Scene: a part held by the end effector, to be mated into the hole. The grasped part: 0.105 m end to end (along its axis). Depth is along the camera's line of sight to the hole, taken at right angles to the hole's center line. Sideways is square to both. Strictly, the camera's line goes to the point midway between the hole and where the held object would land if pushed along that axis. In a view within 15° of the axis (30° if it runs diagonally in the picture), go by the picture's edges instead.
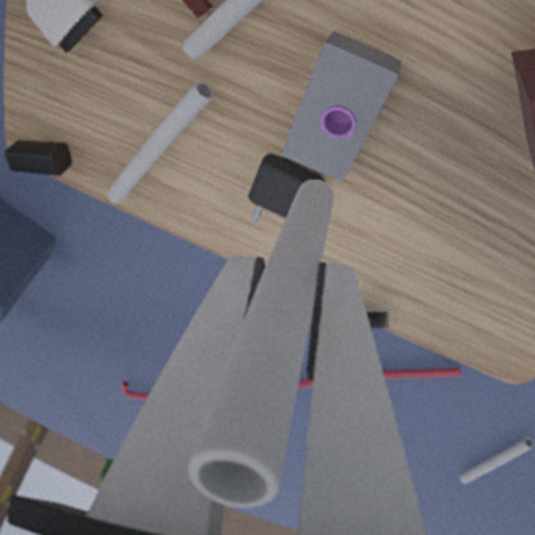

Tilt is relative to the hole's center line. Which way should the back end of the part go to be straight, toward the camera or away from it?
Away from the camera, by 18°.
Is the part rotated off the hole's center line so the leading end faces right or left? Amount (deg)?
Left, 1 degree
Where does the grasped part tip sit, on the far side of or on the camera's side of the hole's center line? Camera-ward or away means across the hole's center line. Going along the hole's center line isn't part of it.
Camera's side
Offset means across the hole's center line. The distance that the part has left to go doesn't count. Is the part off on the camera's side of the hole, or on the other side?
the camera's side
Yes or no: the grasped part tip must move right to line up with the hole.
No
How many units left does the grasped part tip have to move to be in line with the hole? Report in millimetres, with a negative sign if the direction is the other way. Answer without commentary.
+2.8
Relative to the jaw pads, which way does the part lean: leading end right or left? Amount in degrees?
0 degrees
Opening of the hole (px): [337, 123]
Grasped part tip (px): [315, 197]
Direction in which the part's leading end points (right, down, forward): [0.05, -0.47, 0.88]
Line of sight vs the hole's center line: 29 degrees
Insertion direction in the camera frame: [0.18, -0.69, 0.70]
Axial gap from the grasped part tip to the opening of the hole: 72.5 mm
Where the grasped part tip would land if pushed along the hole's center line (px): [353, 102]
